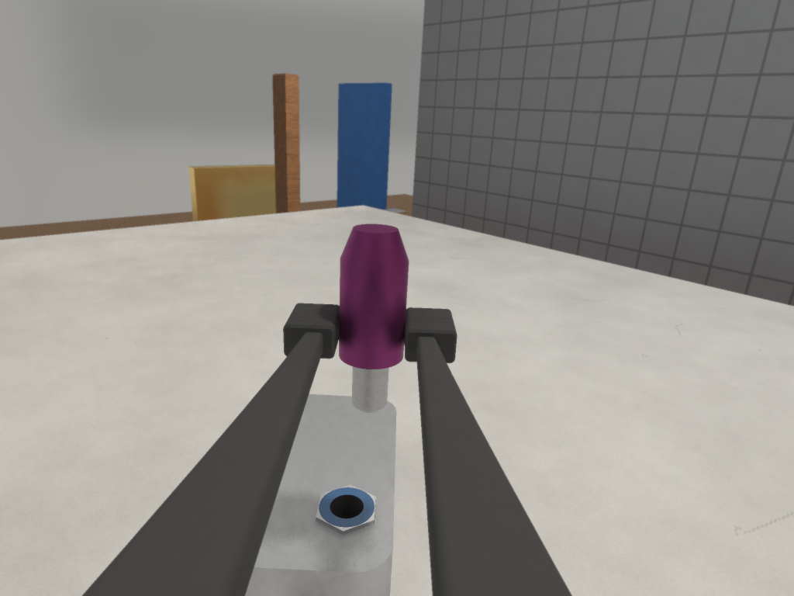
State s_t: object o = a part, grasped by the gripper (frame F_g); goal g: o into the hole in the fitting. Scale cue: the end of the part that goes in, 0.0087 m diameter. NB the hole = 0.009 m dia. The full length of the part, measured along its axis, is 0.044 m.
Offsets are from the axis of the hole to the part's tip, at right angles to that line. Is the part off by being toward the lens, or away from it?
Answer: Toward the lens, 1 mm.
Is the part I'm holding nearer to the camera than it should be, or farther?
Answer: It's nearer than it should be.
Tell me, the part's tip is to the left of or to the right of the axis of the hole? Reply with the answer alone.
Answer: Right
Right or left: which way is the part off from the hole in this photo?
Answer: It's off to the right.
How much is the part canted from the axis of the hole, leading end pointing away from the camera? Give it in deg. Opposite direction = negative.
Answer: 0
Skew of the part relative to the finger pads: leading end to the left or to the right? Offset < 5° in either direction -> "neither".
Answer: neither
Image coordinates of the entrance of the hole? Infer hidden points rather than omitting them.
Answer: [346, 506]
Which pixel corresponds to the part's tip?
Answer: [369, 406]
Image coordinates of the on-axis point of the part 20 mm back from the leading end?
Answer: [372, 331]
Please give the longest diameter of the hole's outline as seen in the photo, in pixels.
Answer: 34 px
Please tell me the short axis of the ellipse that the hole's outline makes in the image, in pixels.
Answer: 24 px
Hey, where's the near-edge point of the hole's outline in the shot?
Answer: [346, 518]
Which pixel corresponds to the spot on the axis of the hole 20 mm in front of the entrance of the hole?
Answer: [348, 442]
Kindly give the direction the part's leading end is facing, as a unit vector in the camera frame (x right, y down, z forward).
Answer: [-0.05, 0.94, 0.33]
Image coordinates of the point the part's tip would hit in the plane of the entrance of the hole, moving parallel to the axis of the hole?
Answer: [365, 508]
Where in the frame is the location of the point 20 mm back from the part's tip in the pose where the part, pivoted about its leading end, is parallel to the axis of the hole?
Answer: [372, 331]
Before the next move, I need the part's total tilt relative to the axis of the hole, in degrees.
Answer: 0°
